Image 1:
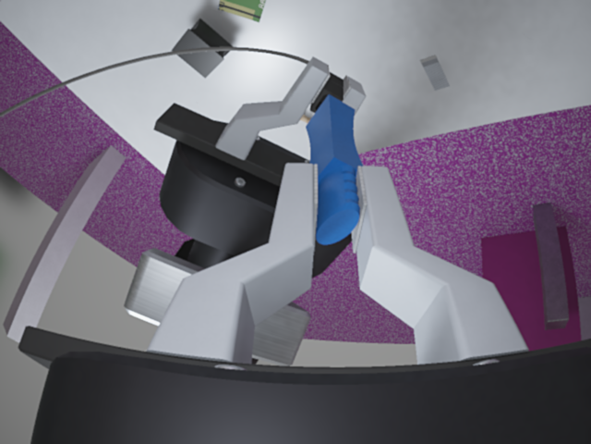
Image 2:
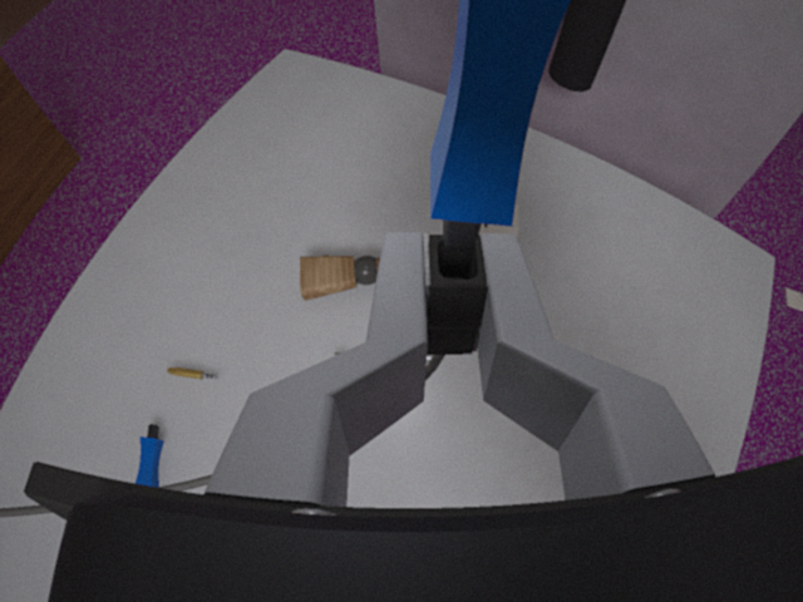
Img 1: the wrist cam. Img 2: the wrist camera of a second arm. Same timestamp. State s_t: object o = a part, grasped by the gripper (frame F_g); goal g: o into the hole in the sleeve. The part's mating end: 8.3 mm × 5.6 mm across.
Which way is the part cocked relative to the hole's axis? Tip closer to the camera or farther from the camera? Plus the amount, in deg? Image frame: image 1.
Closer, 1.3 degrees
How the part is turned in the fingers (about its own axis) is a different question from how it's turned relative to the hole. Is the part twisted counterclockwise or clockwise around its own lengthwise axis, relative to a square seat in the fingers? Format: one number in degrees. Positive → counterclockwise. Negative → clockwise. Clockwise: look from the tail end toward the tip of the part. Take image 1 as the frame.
-29.6
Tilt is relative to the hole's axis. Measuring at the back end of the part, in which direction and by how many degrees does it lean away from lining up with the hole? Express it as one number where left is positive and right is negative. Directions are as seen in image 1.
-4.0°
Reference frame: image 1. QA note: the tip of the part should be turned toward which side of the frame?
Right
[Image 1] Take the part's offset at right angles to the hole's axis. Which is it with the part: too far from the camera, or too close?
Too close to the camera, 2 mm.
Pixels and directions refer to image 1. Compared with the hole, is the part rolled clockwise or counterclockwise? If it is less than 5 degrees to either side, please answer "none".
none
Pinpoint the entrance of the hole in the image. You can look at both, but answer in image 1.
(326, 105)
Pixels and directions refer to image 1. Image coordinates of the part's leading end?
(328, 104)
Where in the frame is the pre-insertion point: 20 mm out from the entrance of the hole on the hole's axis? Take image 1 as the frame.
(324, 129)
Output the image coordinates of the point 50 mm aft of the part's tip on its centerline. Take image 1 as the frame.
(334, 187)
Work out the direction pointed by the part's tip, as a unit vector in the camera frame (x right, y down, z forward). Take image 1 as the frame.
[0.03, -0.75, 0.66]
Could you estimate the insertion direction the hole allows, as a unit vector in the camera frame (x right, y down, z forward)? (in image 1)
[0.10, -0.73, 0.68]
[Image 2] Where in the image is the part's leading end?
(457, 236)
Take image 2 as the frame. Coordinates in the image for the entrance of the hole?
(457, 258)
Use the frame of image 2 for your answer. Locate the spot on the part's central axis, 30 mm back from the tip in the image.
(491, 74)
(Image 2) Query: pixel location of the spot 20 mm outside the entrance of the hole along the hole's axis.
(468, 163)
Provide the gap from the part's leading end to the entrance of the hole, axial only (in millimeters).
3 mm
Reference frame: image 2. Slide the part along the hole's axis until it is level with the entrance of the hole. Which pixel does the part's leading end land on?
(456, 248)
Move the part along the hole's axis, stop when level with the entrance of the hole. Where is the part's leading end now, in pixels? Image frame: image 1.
(329, 101)
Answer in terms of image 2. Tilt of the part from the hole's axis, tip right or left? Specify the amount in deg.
Left, 4.0 degrees
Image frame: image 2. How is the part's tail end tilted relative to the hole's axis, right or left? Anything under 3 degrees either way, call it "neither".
Right
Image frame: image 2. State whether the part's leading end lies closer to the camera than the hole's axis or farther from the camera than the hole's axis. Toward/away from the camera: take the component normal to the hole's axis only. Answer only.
Farther
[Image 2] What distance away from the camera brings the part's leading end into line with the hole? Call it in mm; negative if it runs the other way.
-2
